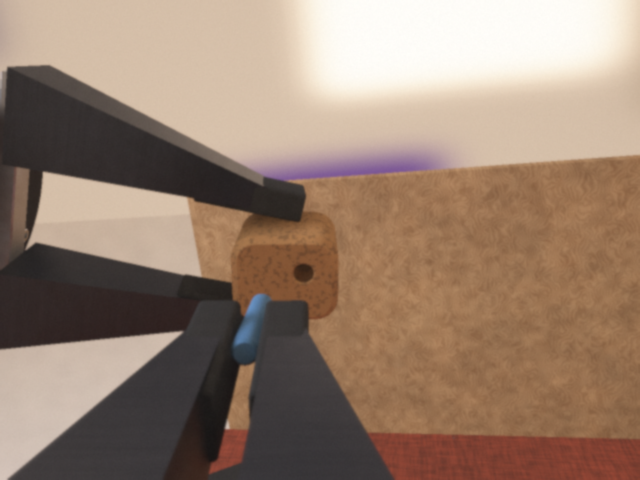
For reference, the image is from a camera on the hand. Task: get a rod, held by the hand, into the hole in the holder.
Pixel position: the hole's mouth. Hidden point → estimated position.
(303, 273)
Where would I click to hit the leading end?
(262, 303)
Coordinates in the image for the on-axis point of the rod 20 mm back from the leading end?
(253, 326)
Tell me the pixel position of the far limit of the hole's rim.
(302, 283)
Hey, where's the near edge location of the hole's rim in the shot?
(304, 264)
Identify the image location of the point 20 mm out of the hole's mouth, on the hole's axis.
(302, 302)
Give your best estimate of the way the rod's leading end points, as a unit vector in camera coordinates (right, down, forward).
[0.00, -0.14, 0.99]
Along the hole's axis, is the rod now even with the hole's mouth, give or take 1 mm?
No
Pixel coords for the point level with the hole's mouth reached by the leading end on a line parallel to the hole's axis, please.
(268, 273)
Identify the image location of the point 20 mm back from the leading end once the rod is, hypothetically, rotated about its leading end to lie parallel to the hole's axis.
(254, 341)
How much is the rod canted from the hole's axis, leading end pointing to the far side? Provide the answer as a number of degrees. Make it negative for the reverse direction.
11
